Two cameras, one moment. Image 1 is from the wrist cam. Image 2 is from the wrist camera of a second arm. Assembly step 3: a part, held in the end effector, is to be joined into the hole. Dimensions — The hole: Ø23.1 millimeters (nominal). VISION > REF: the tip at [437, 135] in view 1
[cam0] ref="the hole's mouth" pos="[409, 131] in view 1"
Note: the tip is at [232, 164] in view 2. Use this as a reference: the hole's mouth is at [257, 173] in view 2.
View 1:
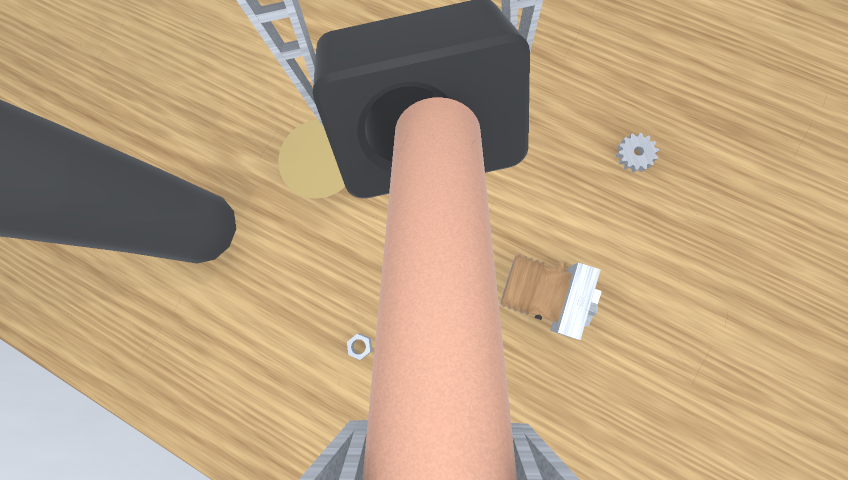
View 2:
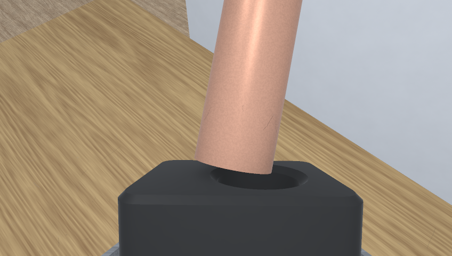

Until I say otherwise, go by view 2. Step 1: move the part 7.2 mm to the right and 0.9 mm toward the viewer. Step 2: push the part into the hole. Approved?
No. Tilt the part's back end 10° to the left and 6° toward the viewer, pivoting on its tip. Then make that move, and push it straight in.
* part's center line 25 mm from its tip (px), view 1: [437, 203]
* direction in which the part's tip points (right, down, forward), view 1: [0.02, -0.78, 0.63]
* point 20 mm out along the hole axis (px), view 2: [258, 102]
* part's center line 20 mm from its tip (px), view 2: [245, 96]
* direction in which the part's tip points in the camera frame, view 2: [-0.18, 0.98, -0.02]
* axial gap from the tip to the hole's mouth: 2.4 mm
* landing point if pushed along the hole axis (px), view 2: [232, 172]
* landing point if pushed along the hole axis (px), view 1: [436, 130]
